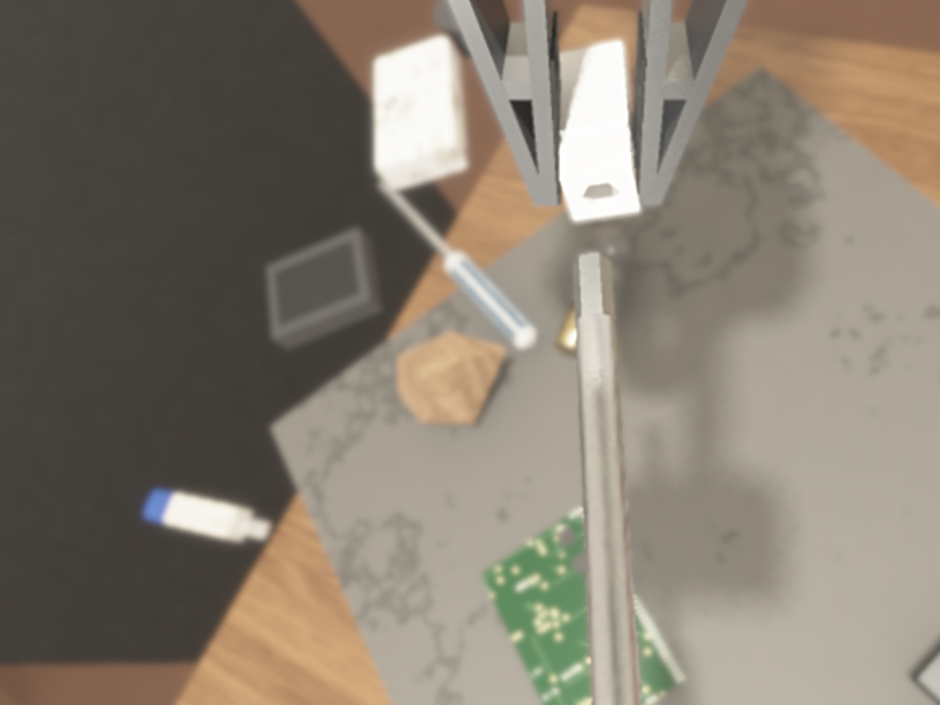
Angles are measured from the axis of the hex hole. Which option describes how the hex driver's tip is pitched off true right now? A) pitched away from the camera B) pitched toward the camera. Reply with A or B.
B
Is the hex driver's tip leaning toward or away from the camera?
It's leaning toward the camera.
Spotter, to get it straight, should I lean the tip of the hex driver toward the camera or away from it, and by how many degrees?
Away from the camera, 2.7°
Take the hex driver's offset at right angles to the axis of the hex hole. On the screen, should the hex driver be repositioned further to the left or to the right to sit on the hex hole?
It should be repositioned further to the right.
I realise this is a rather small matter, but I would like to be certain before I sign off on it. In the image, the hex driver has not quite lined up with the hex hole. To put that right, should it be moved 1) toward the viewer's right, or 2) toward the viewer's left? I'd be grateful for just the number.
1
